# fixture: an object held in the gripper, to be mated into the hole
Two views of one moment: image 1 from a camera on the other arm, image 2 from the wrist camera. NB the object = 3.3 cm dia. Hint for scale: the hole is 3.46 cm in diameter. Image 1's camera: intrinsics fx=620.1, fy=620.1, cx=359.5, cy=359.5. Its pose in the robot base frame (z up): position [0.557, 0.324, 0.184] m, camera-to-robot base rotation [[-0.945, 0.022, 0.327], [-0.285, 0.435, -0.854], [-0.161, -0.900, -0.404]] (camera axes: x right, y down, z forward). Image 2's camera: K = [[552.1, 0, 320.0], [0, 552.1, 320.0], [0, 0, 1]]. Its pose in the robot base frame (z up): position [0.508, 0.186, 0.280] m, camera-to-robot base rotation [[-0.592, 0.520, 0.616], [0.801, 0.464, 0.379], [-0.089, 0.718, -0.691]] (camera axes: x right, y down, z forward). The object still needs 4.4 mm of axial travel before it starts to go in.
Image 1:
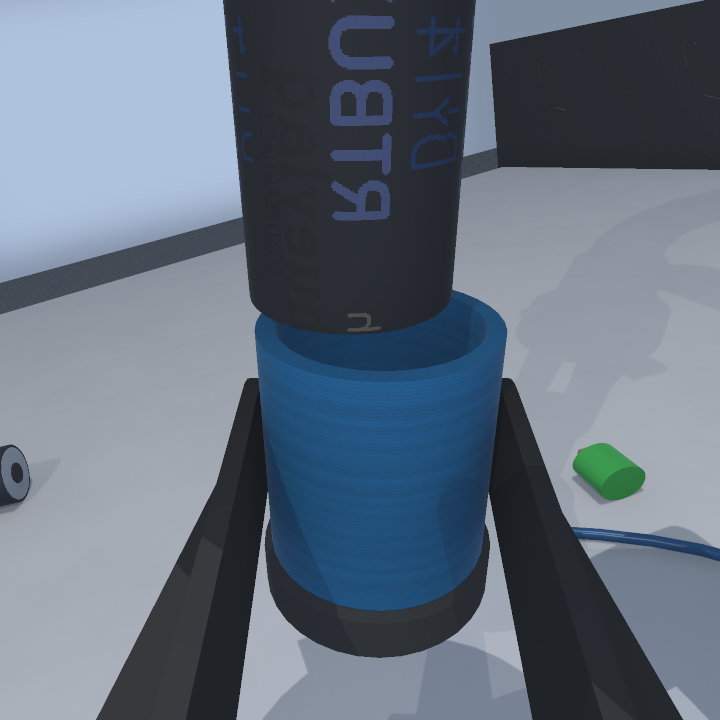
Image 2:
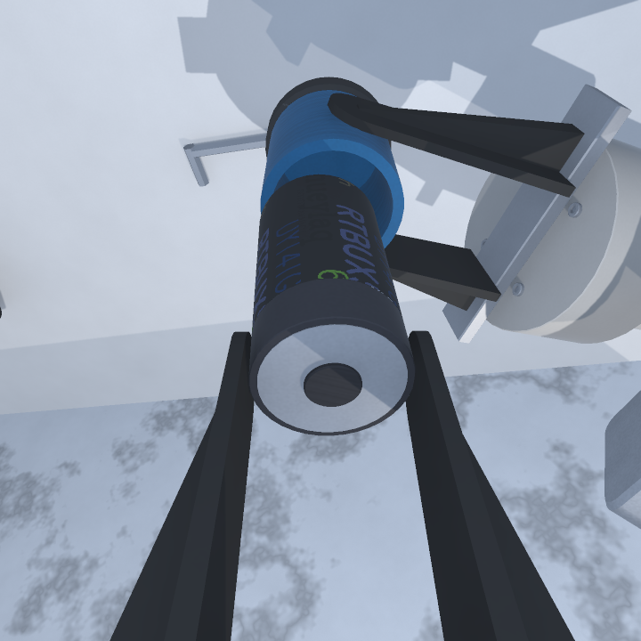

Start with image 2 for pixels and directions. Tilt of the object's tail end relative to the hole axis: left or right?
right
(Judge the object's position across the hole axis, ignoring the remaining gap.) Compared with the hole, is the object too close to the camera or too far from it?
Too far
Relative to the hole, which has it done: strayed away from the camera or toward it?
away
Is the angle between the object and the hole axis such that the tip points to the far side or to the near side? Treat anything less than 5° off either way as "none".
none
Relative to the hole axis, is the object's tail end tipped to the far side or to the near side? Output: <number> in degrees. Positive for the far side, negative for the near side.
1
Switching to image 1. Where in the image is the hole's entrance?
[380, 321]
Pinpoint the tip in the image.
[350, 291]
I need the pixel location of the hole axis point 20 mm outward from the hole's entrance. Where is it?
[382, 199]
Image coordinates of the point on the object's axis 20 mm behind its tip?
[350, 166]
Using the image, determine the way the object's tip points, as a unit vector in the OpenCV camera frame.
[0.00, 0.87, 0.49]
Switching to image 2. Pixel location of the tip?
[317, 228]
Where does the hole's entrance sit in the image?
[332, 209]
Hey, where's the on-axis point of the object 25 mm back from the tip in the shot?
[322, 279]
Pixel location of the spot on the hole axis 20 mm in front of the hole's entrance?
[334, 245]
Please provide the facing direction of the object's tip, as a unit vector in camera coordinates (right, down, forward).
[-0.05, -0.63, 0.78]
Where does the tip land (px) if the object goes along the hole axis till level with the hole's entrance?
[317, 221]
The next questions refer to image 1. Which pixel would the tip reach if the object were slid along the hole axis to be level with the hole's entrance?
[351, 315]
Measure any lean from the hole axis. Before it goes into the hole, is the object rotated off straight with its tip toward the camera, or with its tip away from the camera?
It's rotated with its tip away from the camera.
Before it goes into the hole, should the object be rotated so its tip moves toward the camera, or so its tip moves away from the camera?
It should be rotated so its tip moves toward the camera.
